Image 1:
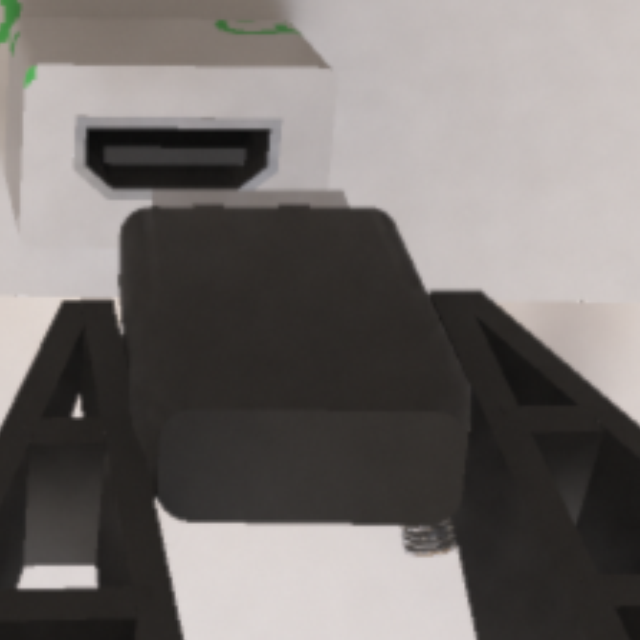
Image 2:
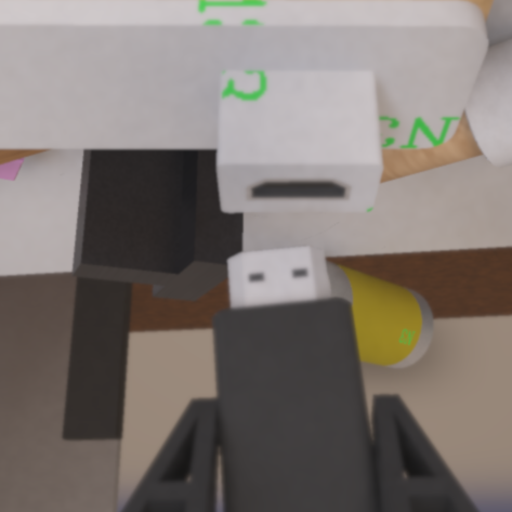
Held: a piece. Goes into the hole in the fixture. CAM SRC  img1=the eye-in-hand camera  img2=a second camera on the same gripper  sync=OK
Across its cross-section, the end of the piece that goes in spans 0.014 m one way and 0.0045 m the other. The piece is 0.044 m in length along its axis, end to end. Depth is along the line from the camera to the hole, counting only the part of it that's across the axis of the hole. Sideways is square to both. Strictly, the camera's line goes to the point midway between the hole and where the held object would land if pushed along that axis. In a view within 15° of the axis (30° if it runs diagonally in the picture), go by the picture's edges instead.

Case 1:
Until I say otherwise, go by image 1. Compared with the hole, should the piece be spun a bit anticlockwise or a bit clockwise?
clockwise
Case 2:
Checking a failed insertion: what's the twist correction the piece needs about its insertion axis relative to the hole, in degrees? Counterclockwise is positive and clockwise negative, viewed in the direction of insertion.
-2.2°
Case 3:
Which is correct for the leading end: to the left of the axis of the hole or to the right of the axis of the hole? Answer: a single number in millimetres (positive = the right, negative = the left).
2.5
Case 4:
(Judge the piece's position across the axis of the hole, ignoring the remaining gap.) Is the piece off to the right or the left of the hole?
It's off to the right.
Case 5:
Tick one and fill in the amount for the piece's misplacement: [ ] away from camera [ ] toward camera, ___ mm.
Away from camera, 2.9 mm
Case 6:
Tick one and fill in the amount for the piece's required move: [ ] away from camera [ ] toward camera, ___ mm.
Toward camera, 2.9 mm
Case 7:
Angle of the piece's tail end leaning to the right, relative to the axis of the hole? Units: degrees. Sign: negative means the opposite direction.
-4.7
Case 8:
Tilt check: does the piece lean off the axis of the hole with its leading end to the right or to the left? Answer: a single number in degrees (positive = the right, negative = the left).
4.7
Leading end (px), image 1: (245, 218)
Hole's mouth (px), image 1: (176, 158)
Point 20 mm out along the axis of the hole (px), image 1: (216, 237)
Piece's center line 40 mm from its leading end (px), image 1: (302, 436)
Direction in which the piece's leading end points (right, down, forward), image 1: [0.08, -0.38, 0.92]
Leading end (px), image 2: (275, 254)
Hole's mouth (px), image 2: (298, 189)
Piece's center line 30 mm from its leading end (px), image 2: (298, 467)
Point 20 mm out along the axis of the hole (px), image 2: (301, 311)
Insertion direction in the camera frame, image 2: [-0.01, -0.88, 0.47]
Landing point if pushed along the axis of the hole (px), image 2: (275, 185)
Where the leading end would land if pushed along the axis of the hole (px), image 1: (220, 174)
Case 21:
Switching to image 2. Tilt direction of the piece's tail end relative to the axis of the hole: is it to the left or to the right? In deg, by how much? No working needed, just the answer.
Right, 5.1°
